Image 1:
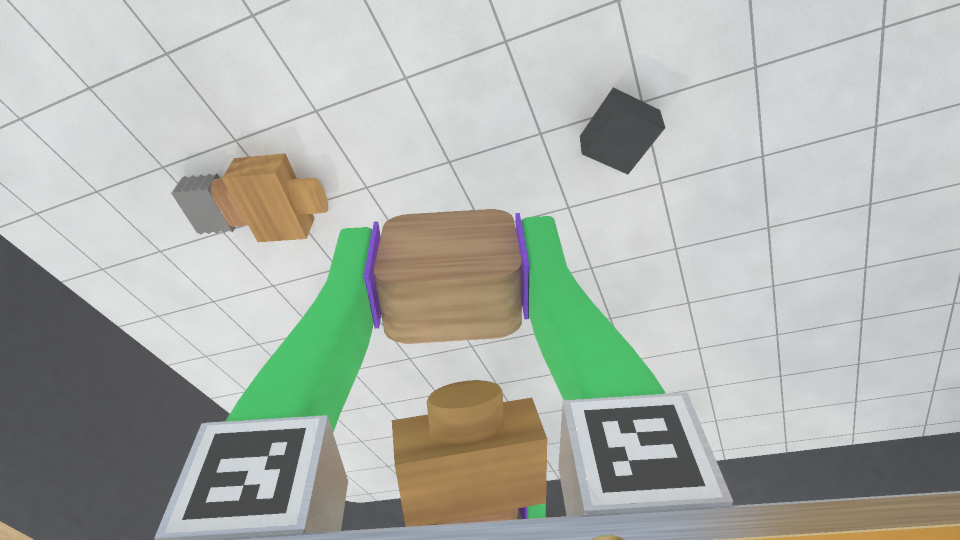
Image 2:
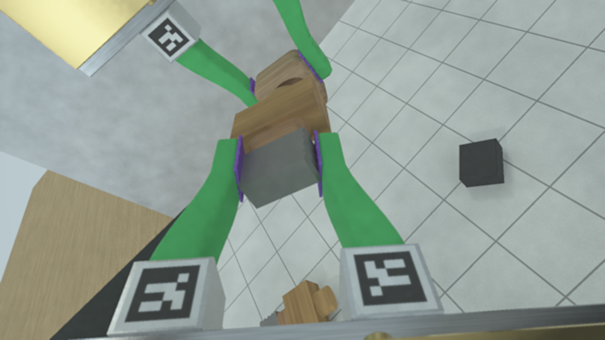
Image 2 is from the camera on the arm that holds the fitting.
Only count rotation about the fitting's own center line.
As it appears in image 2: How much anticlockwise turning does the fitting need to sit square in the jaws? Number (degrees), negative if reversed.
-25
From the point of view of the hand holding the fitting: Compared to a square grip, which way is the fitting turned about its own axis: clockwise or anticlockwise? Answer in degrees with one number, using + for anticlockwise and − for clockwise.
25
